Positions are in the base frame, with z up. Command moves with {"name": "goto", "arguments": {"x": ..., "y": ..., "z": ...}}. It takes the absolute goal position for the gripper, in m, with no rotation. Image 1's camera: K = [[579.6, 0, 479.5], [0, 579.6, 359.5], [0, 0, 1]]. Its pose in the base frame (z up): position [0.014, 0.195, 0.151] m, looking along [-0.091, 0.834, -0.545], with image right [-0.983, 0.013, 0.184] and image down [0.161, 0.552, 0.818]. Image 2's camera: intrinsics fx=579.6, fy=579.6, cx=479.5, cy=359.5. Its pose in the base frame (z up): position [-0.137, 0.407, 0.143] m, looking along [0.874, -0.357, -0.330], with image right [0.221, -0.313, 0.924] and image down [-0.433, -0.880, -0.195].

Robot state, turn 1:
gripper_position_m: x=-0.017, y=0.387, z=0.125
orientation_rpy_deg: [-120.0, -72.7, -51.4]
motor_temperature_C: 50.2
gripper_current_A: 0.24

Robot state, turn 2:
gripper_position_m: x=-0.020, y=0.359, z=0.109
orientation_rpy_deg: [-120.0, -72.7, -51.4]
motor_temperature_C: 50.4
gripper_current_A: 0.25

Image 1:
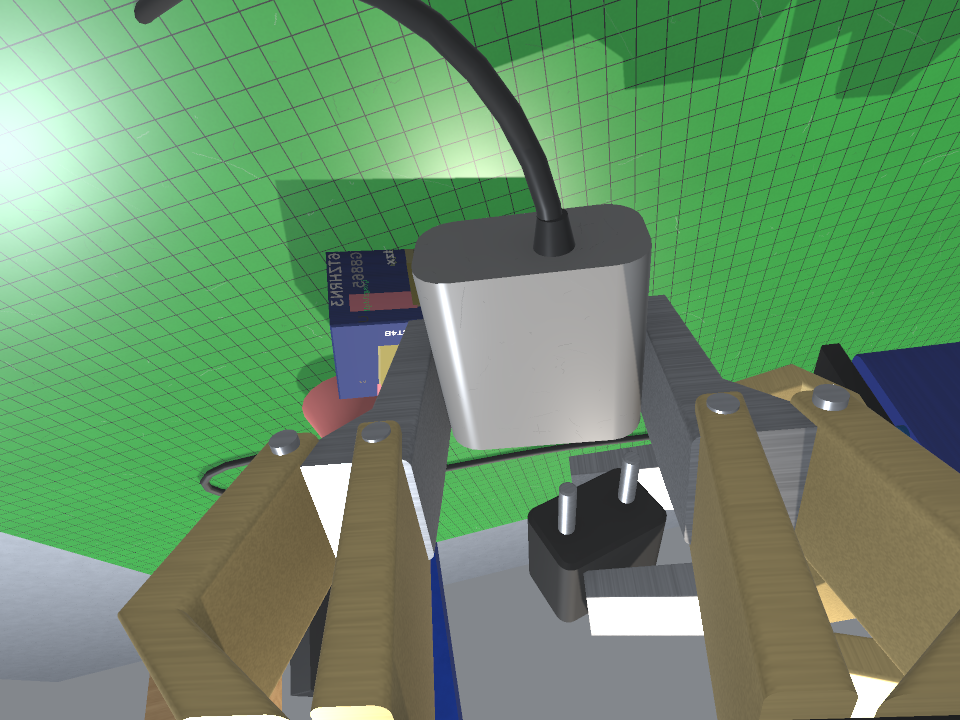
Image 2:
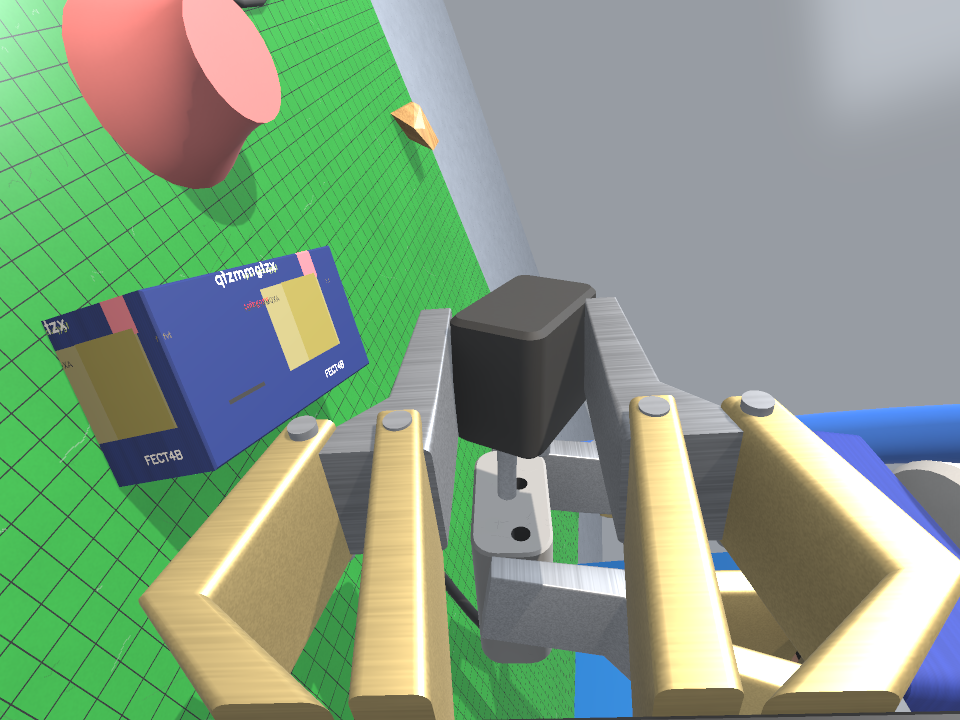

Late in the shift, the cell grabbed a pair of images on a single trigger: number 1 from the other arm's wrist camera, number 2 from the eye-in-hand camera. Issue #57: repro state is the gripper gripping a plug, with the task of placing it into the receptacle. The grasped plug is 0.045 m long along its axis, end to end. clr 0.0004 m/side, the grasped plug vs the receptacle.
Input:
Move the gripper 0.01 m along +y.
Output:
{"name": "goto", "arguments": {"x": -0.020, "y": 0.369, "z": 0.109}}
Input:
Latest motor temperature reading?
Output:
50.4 C
